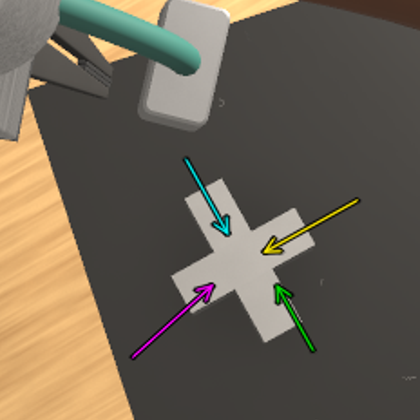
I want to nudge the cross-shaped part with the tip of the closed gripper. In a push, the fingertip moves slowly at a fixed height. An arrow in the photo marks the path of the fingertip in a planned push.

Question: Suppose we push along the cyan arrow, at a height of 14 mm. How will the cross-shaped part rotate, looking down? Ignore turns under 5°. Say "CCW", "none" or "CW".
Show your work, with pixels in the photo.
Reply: The push goes from (186, 159) to (227, 233).
In the photo, it goes mostly down.
The center of mass is at (242, 262).
The push's line passes through the center of mass.
Pushing down, through the center of mass, slides it with almost no turn.
Answer: none
